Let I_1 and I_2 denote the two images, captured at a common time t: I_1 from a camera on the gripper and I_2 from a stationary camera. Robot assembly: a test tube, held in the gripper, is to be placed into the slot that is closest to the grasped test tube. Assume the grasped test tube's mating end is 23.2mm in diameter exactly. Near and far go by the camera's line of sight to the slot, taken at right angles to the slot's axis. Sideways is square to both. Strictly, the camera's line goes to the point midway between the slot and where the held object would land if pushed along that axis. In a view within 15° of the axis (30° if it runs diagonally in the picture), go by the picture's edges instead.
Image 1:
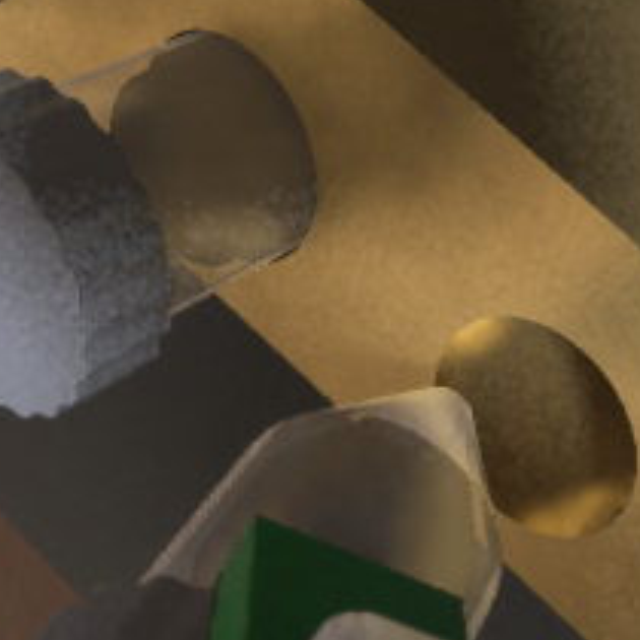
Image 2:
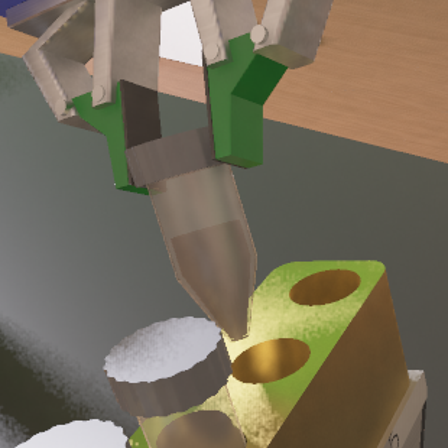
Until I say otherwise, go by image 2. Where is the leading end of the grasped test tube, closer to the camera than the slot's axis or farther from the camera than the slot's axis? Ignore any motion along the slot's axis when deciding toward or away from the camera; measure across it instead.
closer
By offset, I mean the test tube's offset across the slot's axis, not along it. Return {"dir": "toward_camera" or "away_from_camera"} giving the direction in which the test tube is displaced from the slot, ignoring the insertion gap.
{"dir": "toward_camera"}
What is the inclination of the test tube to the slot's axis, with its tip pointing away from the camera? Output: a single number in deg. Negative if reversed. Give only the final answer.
-20
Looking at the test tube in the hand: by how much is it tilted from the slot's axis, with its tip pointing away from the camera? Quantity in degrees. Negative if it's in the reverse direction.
-20
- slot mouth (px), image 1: [532, 430]
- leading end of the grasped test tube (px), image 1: [442, 414]
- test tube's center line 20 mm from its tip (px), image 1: [367, 532]
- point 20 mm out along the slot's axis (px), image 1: [405, 528]
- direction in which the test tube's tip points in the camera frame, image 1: [0.28, -0.56, 0.78]
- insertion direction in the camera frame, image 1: [0.58, -0.50, 0.64]
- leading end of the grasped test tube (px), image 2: [239, 338]
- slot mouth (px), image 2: [270, 360]
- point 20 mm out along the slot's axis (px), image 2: [252, 301]
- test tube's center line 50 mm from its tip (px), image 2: [185, 165]
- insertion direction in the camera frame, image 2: [0.19, 0.83, 0.52]
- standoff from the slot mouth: 10.8 mm
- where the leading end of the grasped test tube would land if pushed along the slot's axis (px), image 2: [249, 370]
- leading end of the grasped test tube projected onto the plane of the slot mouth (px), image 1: [510, 365]
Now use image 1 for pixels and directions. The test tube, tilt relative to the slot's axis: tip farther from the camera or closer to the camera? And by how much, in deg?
farther, 15°
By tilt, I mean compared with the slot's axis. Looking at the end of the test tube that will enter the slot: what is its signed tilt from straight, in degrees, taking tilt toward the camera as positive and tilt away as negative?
-15°
